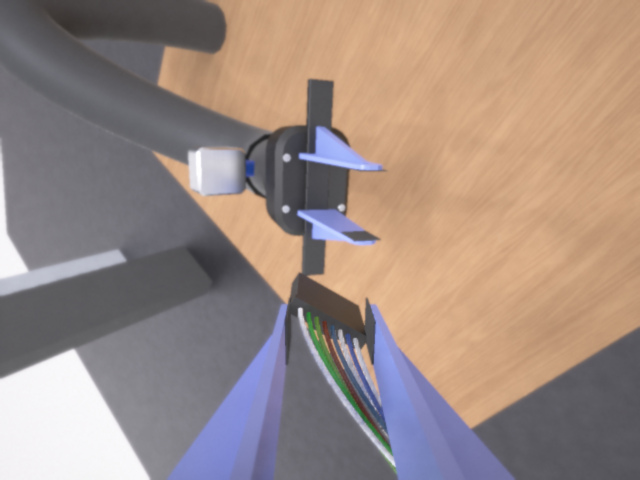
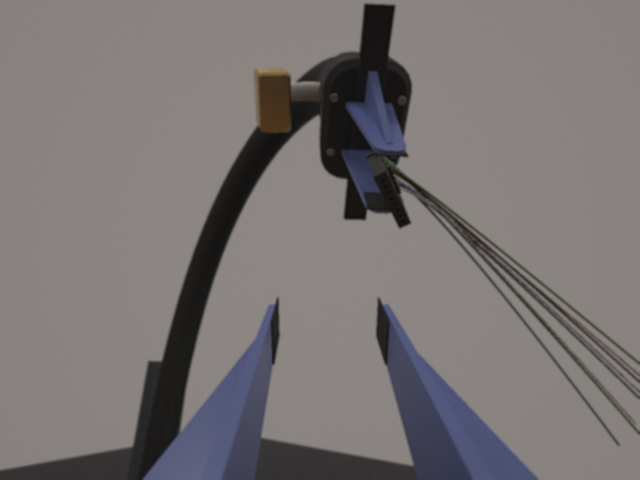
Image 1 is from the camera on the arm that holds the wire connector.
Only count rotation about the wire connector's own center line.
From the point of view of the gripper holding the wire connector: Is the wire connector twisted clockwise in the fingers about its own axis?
yes
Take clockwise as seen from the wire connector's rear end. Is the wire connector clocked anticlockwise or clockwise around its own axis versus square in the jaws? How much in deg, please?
clockwise, 32°
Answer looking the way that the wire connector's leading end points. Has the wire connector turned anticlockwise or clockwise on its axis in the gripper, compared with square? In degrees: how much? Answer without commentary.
clockwise, 32°
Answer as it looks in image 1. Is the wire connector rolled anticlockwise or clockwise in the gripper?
clockwise
